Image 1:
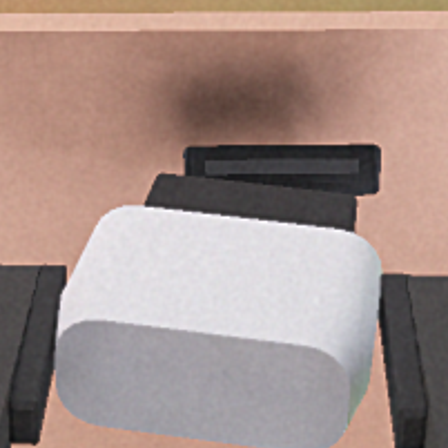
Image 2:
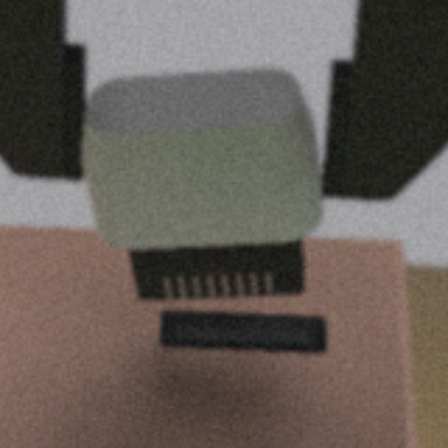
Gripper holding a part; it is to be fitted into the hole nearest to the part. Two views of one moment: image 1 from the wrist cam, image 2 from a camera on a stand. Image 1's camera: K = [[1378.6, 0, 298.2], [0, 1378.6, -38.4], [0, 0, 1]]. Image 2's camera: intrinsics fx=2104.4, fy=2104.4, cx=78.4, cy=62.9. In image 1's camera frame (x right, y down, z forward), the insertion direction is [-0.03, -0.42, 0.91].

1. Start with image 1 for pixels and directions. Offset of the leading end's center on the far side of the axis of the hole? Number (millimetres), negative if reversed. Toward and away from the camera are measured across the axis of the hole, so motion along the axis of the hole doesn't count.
-0.8

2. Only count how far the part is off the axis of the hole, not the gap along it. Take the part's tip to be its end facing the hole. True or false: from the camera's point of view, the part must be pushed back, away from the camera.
True

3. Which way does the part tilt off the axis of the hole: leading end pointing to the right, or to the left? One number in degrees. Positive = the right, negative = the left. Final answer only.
9

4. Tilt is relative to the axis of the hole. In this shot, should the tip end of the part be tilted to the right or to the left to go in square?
It should be tilted to the left.

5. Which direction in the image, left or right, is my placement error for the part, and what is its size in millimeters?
Left, 2.9 mm

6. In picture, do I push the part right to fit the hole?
Yes

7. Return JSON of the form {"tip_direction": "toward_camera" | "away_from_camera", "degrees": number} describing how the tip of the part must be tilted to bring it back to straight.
{"tip_direction": "toward_camera", "degrees": 4}

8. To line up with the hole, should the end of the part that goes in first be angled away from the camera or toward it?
toward
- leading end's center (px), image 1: x=255, y=208
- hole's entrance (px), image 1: x=282, y=170
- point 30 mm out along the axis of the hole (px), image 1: x=288, y=359
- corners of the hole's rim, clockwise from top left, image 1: x=182, y=145, x=381, y=144, x=379, y=195, x=184, y=197
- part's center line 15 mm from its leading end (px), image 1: x=229, y=291
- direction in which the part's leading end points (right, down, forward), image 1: [0.13, -0.35, 0.93]
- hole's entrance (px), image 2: x=243, y=331
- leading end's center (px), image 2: x=222, y=282
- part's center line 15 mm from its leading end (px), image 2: x=206, y=191
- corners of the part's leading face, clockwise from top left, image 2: x=142, y=269, x=306, y=262, x=304, y=296, x=137, y=303
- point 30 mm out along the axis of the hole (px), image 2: x=253, y=160
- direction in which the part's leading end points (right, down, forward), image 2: [0.16, 0.80, 0.58]
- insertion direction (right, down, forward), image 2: [0.01, 0.76, 0.65]
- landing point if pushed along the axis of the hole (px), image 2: x=220, y=326
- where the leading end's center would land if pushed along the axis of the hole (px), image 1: x=255, y=165

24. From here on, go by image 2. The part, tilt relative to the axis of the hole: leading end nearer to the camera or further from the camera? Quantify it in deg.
4° nearer

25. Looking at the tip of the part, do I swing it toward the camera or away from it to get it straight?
Away
